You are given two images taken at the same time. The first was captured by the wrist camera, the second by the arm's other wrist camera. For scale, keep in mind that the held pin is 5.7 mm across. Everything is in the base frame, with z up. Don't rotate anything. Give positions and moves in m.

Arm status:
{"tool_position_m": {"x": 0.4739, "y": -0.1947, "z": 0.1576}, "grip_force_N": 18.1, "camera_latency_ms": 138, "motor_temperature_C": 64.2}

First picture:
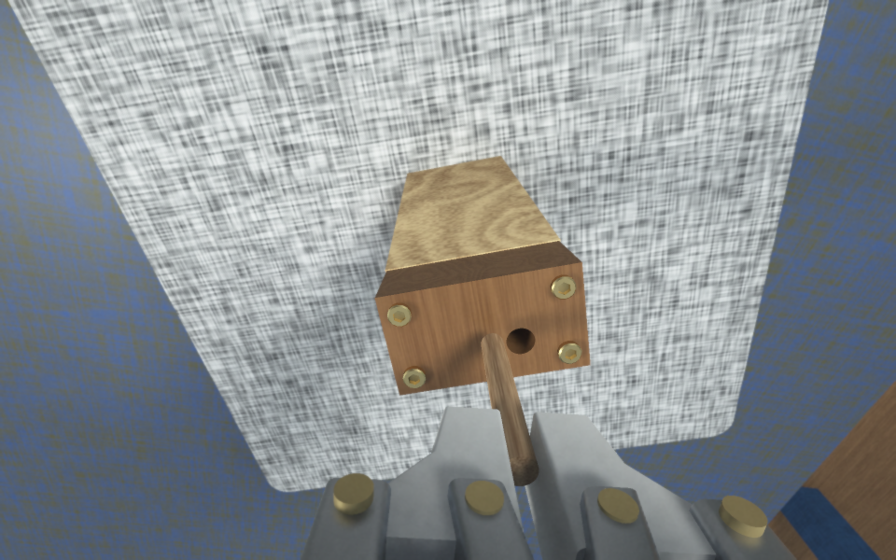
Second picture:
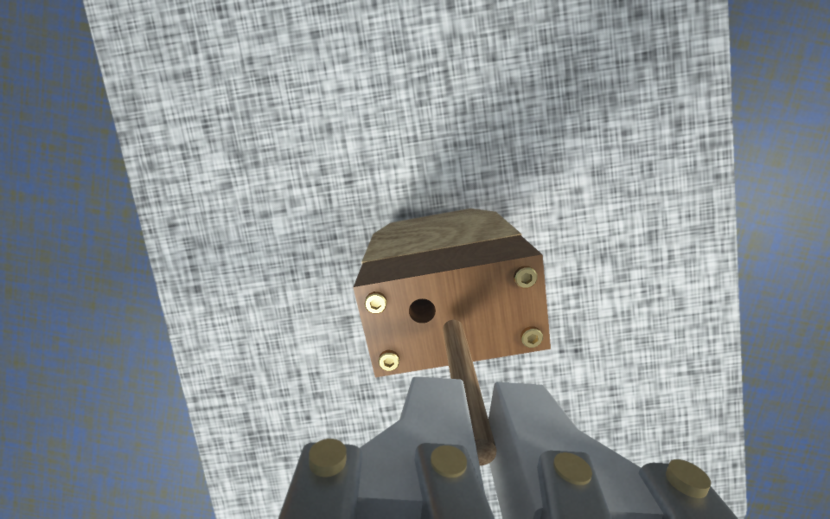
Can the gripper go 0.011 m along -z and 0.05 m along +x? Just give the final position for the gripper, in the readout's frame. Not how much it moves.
{"x": 0.5239, "y": -0.1947, "z": 0.1466}
